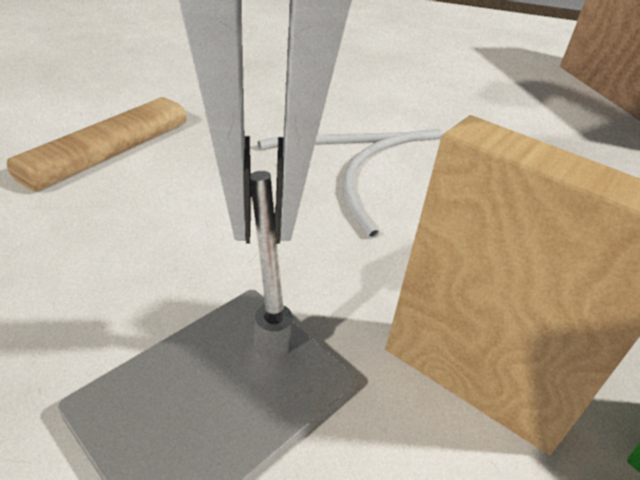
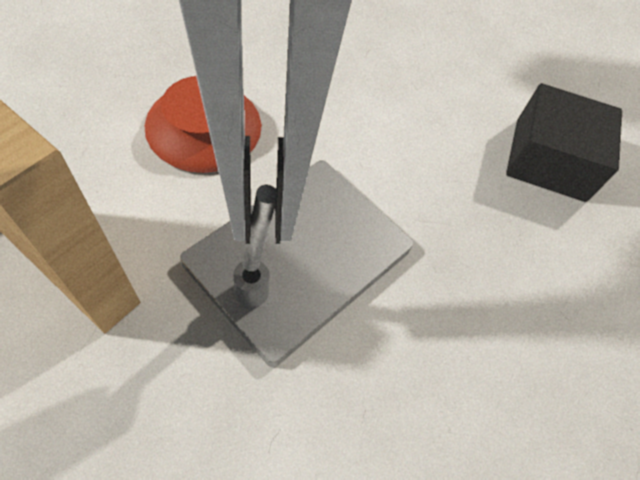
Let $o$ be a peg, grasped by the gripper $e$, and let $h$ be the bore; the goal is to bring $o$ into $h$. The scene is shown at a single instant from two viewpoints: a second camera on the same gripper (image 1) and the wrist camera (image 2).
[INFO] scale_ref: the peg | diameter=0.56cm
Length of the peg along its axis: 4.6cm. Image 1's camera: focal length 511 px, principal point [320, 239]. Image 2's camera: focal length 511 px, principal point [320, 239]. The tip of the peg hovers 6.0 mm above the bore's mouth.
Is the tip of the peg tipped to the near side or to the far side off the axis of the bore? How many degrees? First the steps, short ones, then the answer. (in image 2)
If it were straight, the peg would be seen about 27° from end-on
It's seen about 23° from end-on
Its upper end leans 27 - 23 = 4° to the near side, so its tip points to the far side
So: Far side, 4 degrees

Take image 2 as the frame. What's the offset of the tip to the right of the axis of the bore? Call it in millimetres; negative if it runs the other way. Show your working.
Tip at [251, 263], bore at [251, 275]
Gap along the axis ≈ 6.0 mm
Pushed straight in, it lands at [251, 271]
Its miss has a component of 0.2 px right
Scale that way ≈ 3.01 px/mm
Offset = 0.2 / 3.01 = 0.1 mm
So: +0.1

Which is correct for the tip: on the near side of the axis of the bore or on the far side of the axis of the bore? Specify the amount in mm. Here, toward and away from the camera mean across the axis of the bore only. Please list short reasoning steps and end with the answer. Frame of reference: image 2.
Image 2: tip at [251, 263], bore at [251, 275]
Image 1: tip at [274, 307], bore at [273, 316]
Let g be the gap along the axis, d the offset away from image 2's camera, and s the offset to the right in image 2
s ≈ 0.1 mm
In image 2 it looks 3.9 mm out along the axis: 0.43 g + 0.9 d = 3.9
In image 1 it looks 2.9 mm out along the axis: 0.66 g - 0.75 d - 0.07 s = 2.9
Solving: g = 6.0 mm, d = 1.4 mm
So: Far side, 1.4 mm

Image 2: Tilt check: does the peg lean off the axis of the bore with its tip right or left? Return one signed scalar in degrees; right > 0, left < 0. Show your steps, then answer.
Tip at [251, 263]
30 mm back along its center line: [260, 222]
If it were straight, that would be at [249, 213]
The difference has a component of 11.1 px right
At about 3.67 px/mm, that's 11.1 / 3.67 = 3.0 mm
Its upper end leans asin(3.0 / 30) = 6° that way, so its tip points left
So: -6
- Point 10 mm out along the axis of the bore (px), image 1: [274, 294]
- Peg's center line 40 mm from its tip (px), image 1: [262, 194]
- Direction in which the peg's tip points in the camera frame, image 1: [0.03, 0.81, 0.58]
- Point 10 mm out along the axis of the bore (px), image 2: [250, 261]
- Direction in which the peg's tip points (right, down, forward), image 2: [-0.21, 0.42, 0.89]
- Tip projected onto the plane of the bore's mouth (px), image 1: [274, 320]
